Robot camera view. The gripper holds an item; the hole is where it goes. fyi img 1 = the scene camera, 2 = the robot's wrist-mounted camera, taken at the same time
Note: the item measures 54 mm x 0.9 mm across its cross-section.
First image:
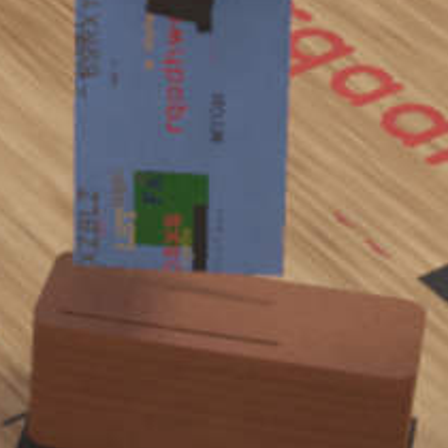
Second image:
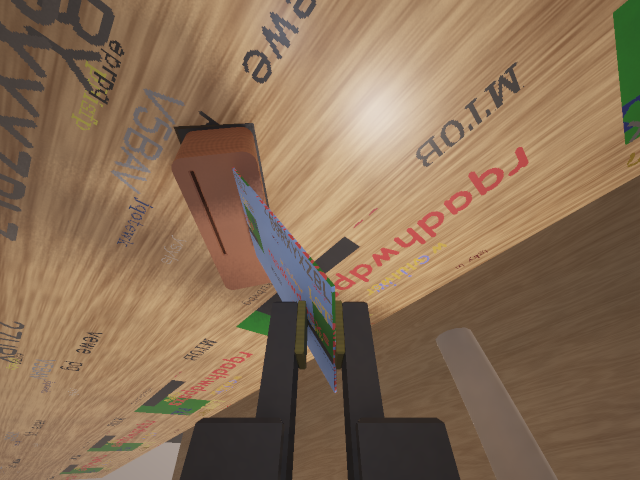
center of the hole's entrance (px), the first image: [168, 326]
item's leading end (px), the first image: [177, 270]
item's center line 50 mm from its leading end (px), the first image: [181, 75]
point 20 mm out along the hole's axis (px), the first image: [173, 257]
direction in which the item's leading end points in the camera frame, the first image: [-0.02, 0.96, 0.28]
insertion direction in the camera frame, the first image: [-0.07, 0.84, 0.54]
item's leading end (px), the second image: [246, 217]
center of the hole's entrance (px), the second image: [210, 219]
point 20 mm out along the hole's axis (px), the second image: [207, 244]
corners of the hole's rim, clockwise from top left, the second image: [190, 173], [193, 173], [225, 253], [223, 254]
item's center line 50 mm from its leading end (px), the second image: [283, 274]
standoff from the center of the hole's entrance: 5 mm
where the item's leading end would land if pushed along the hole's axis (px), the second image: [246, 211]
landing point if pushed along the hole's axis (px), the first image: [176, 286]
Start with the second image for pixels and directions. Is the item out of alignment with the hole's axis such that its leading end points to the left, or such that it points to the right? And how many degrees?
left, 14°
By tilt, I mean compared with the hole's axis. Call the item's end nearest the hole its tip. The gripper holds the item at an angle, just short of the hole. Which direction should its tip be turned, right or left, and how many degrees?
Right, 14 degrees
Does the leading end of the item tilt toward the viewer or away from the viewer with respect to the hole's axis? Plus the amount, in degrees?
away, 10°
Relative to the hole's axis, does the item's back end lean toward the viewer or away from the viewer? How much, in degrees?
toward, 10°
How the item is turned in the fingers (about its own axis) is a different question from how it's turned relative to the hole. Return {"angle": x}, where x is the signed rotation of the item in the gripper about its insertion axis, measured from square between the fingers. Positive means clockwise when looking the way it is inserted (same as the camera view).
{"angle": -3}
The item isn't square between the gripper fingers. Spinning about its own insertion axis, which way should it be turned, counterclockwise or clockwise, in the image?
clockwise
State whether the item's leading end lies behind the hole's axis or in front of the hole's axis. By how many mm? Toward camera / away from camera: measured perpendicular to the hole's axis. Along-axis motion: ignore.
in front, 7 mm
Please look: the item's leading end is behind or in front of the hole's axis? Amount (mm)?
in front, 7 mm
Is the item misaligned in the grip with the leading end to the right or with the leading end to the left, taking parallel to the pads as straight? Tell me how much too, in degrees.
left, 30°
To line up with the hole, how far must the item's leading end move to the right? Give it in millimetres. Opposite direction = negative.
-18
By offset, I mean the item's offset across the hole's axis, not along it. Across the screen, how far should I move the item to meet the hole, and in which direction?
18 mm to the left
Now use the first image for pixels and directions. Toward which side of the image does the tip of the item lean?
Right
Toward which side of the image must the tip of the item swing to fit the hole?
Left
